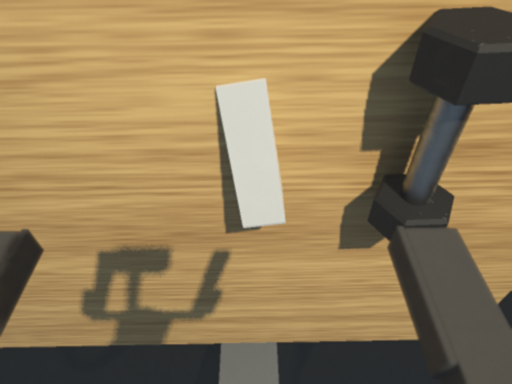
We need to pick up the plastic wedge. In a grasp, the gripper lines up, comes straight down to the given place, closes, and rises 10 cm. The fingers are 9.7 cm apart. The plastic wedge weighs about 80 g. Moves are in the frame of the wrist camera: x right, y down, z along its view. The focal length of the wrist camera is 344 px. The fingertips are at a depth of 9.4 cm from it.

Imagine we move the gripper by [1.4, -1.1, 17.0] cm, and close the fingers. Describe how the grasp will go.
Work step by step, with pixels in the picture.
Open fingertips: [196, 193] and [323, 193]
Their height above the table: 3.9 cm
Way in: clear.
Between the pads: nothing. They close 0.5 cm short of it.
Answer: The fingers miss it, and close on air.
